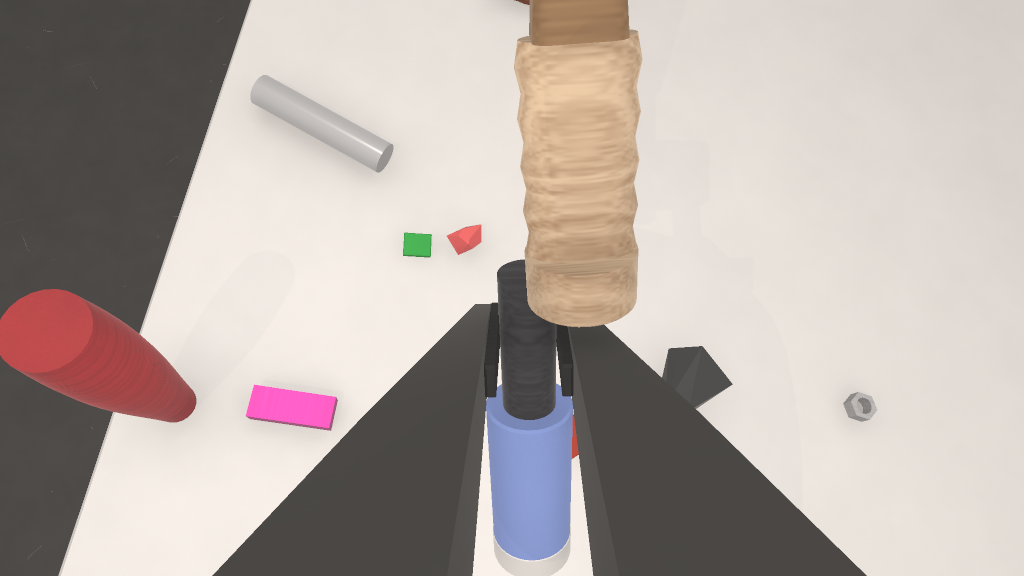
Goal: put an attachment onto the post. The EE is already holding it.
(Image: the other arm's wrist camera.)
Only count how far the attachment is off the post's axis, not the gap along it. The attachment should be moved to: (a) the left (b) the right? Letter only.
a
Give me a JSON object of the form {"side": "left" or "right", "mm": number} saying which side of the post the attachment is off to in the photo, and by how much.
{"side": "right", "mm": 10.6}
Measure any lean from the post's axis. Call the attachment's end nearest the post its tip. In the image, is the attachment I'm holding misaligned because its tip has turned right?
Yes
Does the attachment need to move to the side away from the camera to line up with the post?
Yes
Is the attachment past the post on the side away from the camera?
No
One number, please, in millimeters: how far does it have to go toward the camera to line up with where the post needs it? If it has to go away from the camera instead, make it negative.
-10.7 mm
